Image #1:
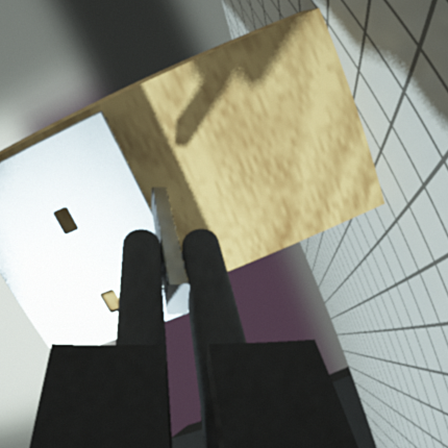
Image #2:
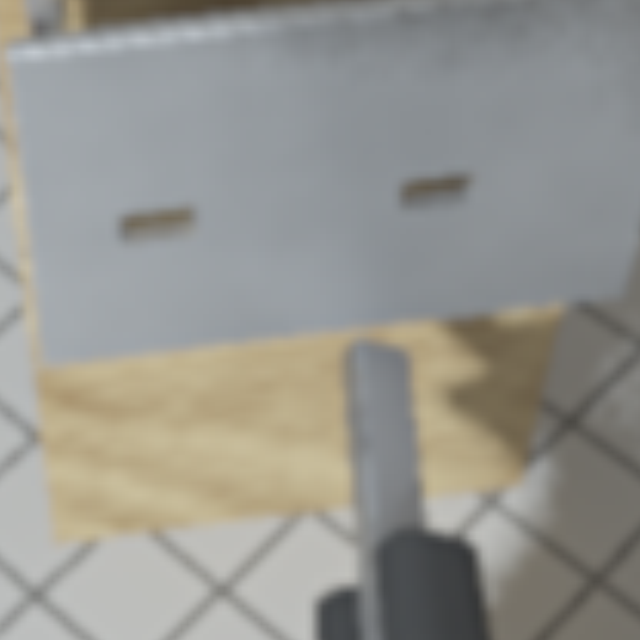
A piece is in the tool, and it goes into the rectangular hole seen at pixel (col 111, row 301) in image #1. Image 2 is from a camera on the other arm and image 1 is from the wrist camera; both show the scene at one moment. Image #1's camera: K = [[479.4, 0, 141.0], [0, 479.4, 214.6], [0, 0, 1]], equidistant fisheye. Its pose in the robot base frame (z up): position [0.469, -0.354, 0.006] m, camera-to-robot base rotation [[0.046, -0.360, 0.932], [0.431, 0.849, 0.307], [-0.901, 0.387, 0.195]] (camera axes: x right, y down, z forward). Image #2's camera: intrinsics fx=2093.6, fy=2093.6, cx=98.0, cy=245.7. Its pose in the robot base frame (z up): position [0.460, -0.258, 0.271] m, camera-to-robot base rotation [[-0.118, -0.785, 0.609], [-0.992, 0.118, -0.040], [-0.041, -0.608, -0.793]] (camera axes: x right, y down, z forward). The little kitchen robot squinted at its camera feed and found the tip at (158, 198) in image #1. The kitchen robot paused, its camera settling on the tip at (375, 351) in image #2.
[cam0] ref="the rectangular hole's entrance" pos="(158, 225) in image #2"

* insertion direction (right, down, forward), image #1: [0.05, -0.36, 0.93]

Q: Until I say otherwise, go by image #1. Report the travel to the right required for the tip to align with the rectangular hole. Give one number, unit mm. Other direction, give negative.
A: -12
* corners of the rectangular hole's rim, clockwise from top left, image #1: (98, 293), (113, 288), (124, 308), (110, 313)
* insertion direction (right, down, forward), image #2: [-0.12, -0.78, 0.61]

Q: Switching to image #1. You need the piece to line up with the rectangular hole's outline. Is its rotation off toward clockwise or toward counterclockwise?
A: It's off toward clockwise.
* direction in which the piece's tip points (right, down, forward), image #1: [-0.05, -0.44, 0.90]

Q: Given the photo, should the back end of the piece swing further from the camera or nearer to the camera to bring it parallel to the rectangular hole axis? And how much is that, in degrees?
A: 4.4° nearer

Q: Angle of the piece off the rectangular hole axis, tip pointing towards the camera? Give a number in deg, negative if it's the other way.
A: 4.4
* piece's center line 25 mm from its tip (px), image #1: (165, 234)
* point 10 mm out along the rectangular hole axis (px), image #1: (108, 315)

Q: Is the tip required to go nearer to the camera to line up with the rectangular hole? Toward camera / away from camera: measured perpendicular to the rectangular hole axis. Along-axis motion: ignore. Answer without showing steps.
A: no
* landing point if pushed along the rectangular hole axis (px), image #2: (374, 347)

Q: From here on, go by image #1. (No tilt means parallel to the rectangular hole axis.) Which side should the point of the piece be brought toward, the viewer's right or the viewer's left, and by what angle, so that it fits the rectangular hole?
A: The viewer's right, 5.9°

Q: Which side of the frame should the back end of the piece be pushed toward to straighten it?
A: Left
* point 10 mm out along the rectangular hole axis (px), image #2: (169, 288)
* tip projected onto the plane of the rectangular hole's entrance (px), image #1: (159, 198)
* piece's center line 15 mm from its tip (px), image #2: (383, 445)
